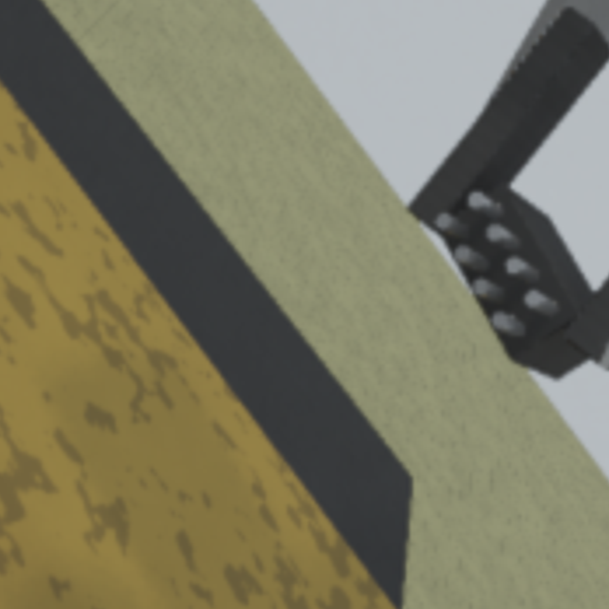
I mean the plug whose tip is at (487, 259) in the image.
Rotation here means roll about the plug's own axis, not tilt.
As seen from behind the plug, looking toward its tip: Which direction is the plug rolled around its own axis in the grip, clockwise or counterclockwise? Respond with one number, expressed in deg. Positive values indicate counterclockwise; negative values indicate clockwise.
20.2
